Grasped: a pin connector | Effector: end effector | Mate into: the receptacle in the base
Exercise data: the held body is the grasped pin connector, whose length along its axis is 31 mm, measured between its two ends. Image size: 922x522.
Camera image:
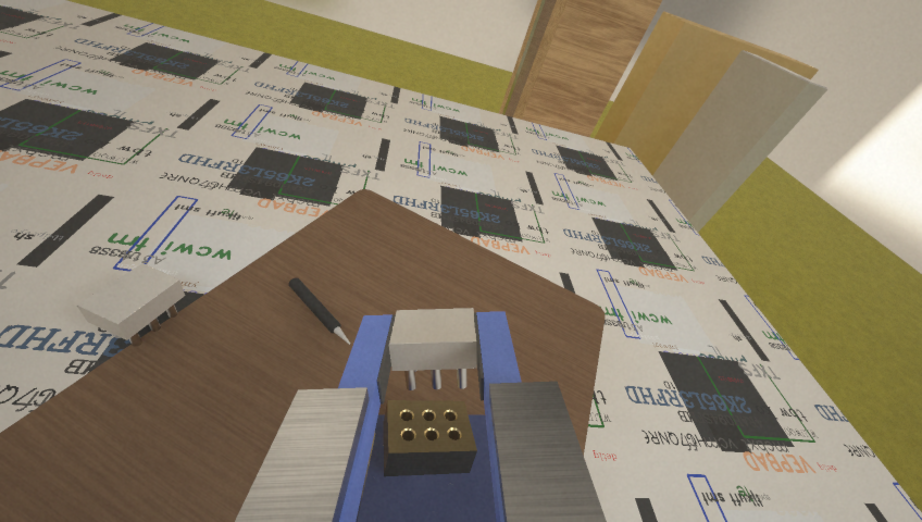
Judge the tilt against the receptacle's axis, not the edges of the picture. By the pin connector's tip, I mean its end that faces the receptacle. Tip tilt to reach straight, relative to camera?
4° toward the camera.

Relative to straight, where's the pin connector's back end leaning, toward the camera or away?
It's leaning toward the camera.

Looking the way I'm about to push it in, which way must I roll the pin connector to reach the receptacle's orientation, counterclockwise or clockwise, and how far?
Counterclockwise, 10°.

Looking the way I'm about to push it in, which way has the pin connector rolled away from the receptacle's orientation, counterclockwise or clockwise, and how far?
Clockwise, 10°.

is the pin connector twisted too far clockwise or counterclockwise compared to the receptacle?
clockwise

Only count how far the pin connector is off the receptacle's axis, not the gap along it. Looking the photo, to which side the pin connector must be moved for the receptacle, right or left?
Right

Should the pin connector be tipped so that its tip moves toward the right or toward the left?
Its tip should move toward the left.

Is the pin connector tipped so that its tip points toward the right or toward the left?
Its tip points toward the right.
